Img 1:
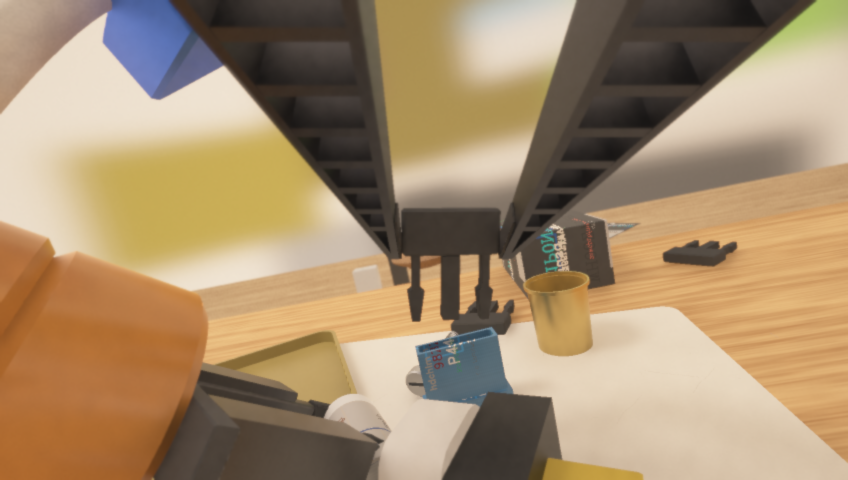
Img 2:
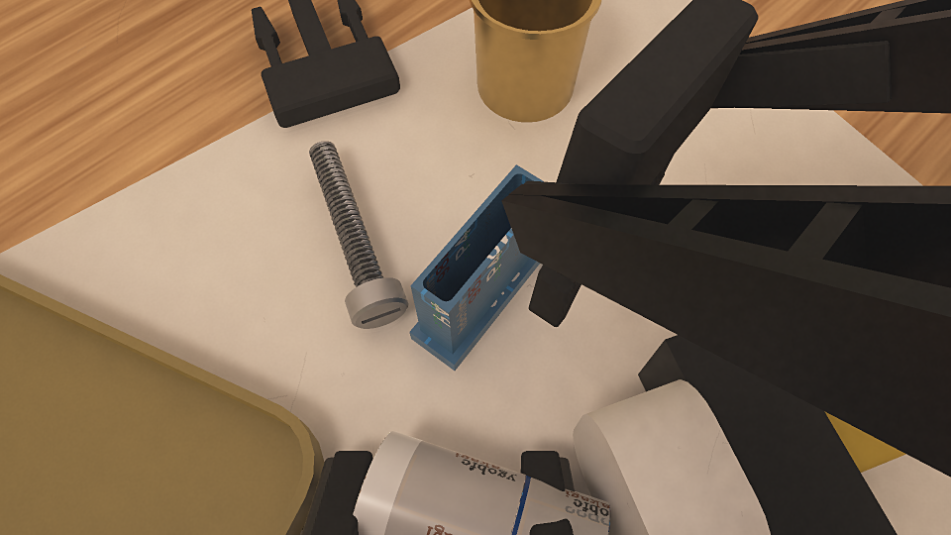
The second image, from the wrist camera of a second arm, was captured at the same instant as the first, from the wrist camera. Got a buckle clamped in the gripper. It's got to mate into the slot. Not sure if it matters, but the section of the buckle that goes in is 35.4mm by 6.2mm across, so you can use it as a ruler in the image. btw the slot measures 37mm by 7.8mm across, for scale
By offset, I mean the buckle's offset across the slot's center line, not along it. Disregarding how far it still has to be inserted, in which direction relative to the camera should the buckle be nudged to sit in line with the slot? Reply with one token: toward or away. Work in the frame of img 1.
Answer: away
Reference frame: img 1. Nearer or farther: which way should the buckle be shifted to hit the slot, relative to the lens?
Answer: Farther
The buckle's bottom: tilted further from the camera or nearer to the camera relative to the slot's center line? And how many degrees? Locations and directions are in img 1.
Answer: 1° nearer
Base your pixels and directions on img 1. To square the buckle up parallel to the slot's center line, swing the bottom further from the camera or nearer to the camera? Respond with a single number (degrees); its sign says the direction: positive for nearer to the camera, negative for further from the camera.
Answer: -1
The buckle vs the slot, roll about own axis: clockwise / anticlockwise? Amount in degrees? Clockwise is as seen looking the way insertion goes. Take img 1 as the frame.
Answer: 0°
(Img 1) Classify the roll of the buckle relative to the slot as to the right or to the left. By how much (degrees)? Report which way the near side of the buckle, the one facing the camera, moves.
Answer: 0°
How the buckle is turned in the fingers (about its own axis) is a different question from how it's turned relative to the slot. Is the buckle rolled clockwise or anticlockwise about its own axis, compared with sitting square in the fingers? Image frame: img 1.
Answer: Anticlockwise
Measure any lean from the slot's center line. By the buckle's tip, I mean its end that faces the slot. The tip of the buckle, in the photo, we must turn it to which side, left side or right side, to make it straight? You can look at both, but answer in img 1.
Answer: right
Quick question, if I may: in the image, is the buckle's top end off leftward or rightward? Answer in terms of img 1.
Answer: It is off 12° rightward.
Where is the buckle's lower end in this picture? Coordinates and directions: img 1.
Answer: (449, 318)
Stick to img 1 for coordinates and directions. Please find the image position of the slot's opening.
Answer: (455, 340)
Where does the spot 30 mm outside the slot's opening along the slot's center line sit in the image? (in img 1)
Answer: (443, 282)
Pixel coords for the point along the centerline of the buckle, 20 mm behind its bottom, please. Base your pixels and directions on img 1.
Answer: (450, 271)
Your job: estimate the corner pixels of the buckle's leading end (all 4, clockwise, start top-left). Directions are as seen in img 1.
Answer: (410, 316), (485, 314), (489, 319), (412, 322)
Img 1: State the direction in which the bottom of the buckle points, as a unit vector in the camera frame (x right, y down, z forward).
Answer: [0.00, 0.99, 0.15]
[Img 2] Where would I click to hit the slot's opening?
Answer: (484, 234)
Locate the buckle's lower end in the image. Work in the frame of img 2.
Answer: (587, 261)
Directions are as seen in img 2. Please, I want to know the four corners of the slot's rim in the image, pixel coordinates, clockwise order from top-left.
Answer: (517, 171), (544, 187), (447, 304), (419, 284)
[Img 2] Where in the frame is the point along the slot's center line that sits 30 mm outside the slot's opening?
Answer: (486, 156)
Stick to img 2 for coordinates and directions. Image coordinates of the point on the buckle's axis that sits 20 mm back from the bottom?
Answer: (620, 188)
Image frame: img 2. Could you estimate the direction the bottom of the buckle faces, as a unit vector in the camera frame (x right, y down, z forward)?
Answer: [-0.12, 0.57, 0.81]
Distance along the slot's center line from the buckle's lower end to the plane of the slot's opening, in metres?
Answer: 0.0220 m
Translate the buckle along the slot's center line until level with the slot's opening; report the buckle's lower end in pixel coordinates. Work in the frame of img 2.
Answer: (571, 307)
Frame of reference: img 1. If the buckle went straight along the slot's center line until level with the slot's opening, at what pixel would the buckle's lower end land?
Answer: (459, 366)
